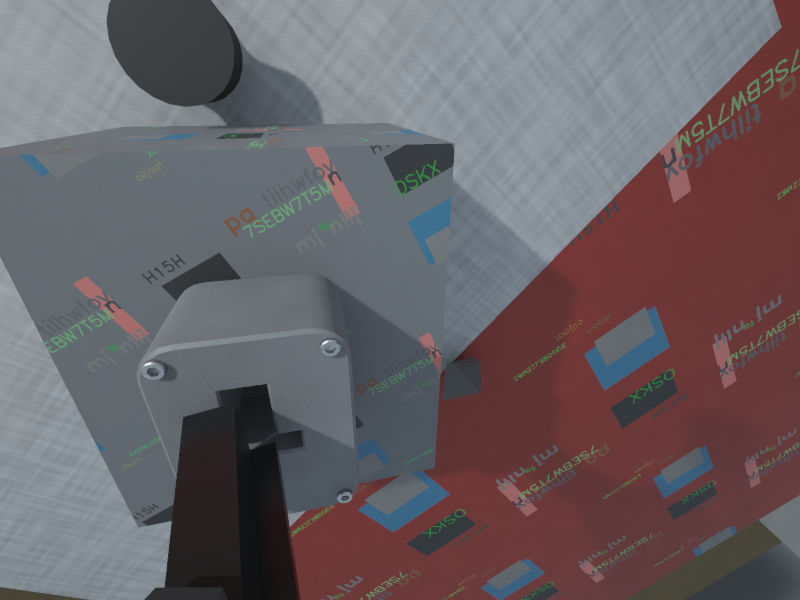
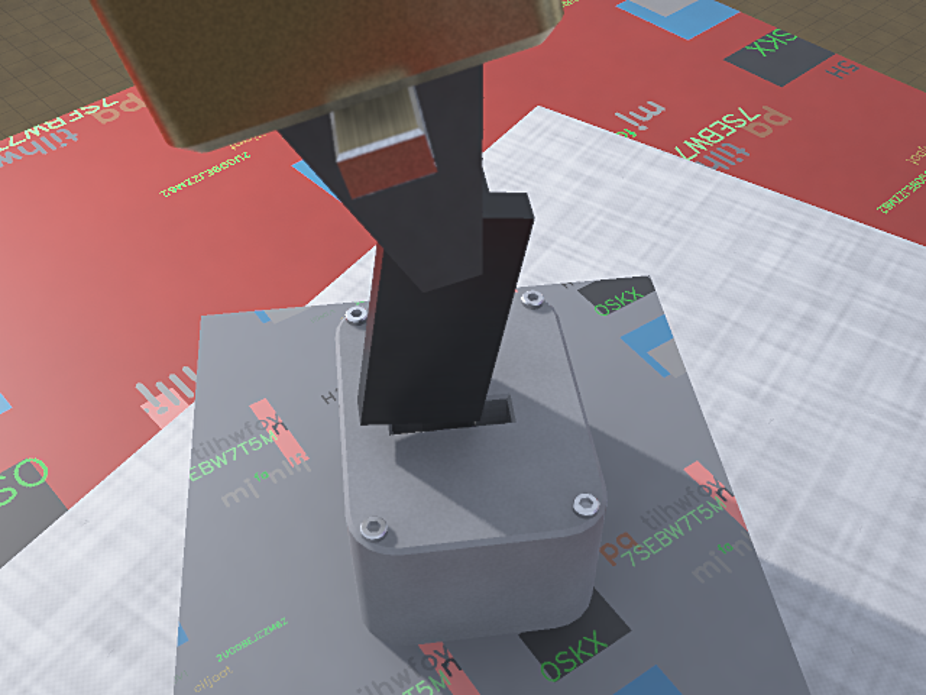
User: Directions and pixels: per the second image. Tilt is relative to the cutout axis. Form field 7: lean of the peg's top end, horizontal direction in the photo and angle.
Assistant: Right, 9°
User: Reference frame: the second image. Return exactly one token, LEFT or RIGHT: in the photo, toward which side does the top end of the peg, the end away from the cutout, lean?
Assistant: RIGHT
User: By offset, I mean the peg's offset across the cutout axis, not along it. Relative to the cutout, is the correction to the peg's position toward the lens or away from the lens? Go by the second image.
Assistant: Away from the lens
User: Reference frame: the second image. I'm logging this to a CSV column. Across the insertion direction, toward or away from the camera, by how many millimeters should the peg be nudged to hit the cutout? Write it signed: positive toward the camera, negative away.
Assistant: -1.5
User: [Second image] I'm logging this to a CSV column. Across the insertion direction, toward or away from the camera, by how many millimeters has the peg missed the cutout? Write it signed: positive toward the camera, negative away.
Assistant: 1.5
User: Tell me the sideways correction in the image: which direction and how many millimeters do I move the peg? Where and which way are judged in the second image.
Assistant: Right, 7.2 mm
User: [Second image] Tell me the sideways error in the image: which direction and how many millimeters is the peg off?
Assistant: Left, 7.2 mm
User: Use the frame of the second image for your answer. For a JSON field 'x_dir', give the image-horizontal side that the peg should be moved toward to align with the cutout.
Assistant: right
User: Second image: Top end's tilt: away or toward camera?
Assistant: toward
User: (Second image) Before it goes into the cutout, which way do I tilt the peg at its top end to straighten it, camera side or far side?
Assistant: Far side
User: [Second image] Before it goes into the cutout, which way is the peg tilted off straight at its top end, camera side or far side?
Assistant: Camera side
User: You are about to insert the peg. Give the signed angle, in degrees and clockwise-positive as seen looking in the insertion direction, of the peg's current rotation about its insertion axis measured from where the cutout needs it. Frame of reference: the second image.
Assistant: -2°
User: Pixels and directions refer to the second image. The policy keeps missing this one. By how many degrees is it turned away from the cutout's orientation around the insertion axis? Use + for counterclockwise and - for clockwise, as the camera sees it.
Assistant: 2°
